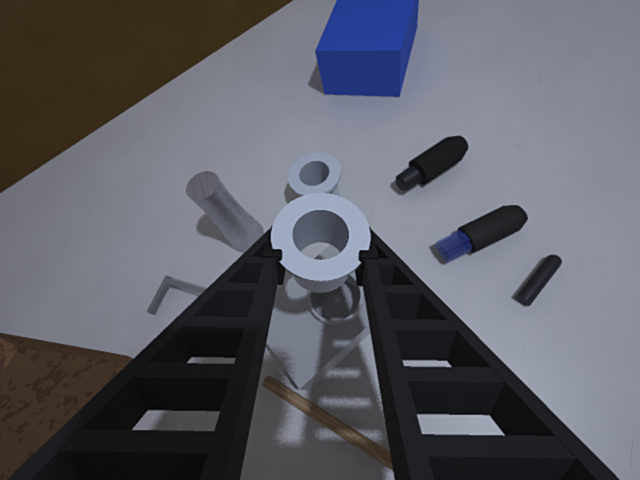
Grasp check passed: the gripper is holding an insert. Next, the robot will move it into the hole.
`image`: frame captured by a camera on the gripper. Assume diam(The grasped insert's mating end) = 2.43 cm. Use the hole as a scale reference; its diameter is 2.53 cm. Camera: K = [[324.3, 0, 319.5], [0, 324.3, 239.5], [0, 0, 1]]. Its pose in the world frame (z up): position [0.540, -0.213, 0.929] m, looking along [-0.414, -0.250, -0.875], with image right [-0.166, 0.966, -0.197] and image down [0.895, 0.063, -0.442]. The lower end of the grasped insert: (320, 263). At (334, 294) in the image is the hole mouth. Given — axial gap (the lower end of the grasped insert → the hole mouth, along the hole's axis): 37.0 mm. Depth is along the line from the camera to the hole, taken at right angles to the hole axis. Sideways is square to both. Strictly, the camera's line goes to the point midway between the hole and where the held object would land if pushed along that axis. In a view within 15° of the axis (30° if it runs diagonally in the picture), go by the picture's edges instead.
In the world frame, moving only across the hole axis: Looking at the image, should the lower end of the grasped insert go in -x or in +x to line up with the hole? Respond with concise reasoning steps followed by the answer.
Move right ≈ -0.8 mm, along [-0.58, 0.82, 0.00]
Move away from the camera ≈ -1.6 mm, along [-0.82, -0.58, 0.00]
x: -0.8 × -0.58 + -1.6 × -0.82 = 1.8 mm
Final answer: +x
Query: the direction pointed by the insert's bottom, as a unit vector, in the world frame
[0.04, -0.20, -0.98]
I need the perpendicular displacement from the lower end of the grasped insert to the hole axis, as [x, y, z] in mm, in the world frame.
[1.7, 0.3, 0.0]
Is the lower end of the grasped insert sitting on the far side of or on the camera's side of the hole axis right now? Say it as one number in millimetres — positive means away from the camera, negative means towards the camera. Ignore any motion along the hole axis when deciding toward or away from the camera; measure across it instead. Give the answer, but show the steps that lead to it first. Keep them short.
Bottom at (320, 263), hole at (334, 294)
Gap along the axis ≈ 37.0 mm
Pushed straight in, it lands at (334, 291)
Its miss has a component of 3.1 px away from the camera
Scale that way ≈ 1.92 px/mm
Offset = 3.1 / 1.92 = 1.6 mm
Final answer: 1.6
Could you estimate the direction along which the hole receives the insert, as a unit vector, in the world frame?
[0.00, 0.00, -1.00]
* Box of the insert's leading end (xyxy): [289, 236, 350, 292]
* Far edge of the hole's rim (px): (324, 274)
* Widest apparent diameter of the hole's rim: 51 px
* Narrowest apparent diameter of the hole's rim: 48 px
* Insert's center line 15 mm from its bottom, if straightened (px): (312, 247)
